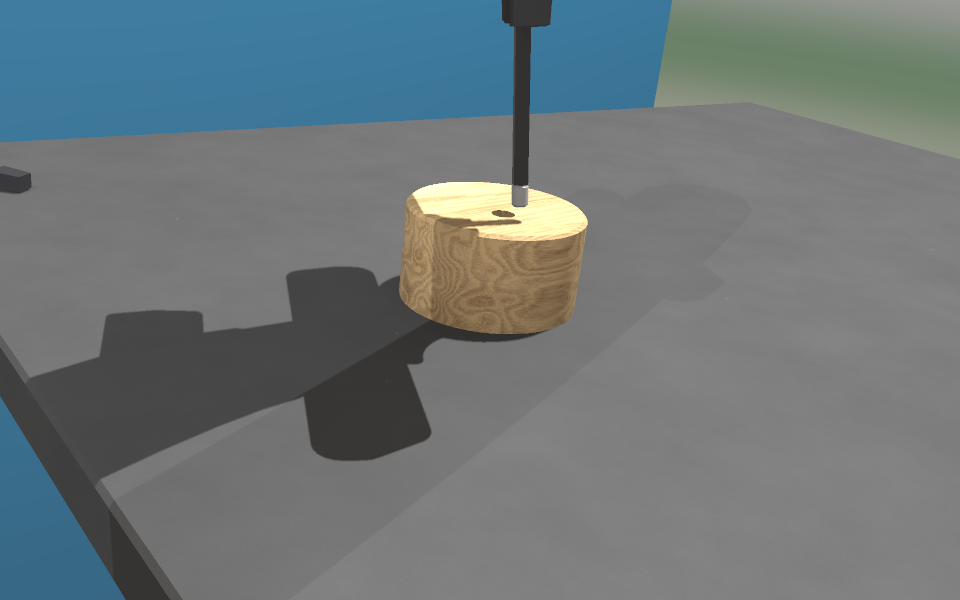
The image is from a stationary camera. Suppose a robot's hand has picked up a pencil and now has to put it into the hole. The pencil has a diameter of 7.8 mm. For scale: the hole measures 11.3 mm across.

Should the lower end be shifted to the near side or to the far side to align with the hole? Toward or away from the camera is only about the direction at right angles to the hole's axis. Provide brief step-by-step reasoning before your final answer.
Lower end at (519, 206), hole at (503, 213)
Gap along the axis ≈ 7.2 mm
Pushed straight in, it lands at (517, 220)
Its miss has a component of 5.1 px to the near side
Scale that way ≈ 0.63 px/mm
Offset = 5.1 / 0.63 = 8.1 mm
Answer: Far side
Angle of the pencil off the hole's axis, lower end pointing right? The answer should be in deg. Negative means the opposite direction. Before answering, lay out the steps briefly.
Lower end at (519, 206)
50 mm back along its center line: (521, 96)
If it were straight, that would be at (533, 98)
The difference has a component of 12.1 px left
At about 2.25 px/mm, that's 12.1 / 2.25 = 5.4 mm
Its top leans asin(5.4 / 50) = 6° that way, so its lower end points right
Answer: 6
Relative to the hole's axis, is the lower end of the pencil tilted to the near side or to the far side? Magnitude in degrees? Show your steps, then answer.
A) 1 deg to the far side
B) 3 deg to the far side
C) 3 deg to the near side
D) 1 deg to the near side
If it were straight, the pencil would be seen about 74° from end-on
It's seen about 77° from end-on
Its top leans 77 - 74 = 3° to the far side, so its lower end points to the near side
Answer: C
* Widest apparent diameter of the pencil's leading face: 12 px
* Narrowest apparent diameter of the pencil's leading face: 3 px
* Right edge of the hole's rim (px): (514, 215)
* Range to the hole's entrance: 46.7 cm
